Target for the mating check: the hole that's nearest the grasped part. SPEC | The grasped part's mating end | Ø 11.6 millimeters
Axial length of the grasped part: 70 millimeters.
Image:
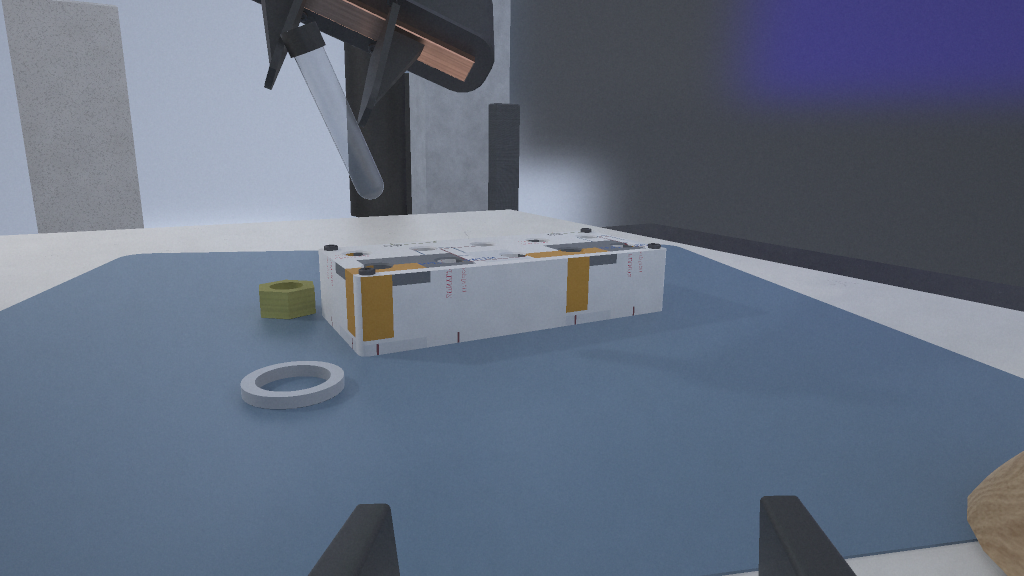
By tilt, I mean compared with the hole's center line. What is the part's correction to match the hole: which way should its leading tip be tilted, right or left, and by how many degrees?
Left, 22 degrees
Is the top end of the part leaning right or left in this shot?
Left.
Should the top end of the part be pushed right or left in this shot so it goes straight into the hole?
Right.
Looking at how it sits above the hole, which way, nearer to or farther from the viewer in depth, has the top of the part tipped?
Toward the viewer
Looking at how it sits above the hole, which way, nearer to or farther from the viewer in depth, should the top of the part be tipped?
Away from the viewer
